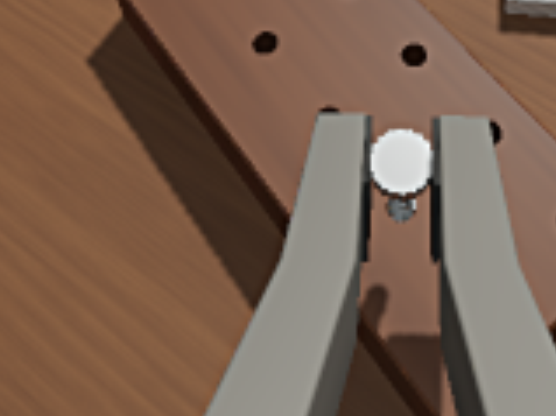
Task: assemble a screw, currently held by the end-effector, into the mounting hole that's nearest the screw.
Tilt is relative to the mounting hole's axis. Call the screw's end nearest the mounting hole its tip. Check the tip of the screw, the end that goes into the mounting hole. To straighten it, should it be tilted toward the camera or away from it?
Toward the camera
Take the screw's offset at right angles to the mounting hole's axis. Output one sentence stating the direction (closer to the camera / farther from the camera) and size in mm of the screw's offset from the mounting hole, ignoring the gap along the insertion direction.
The screw is 5.2 mm closer to the camera.
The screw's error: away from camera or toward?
Toward the camera.
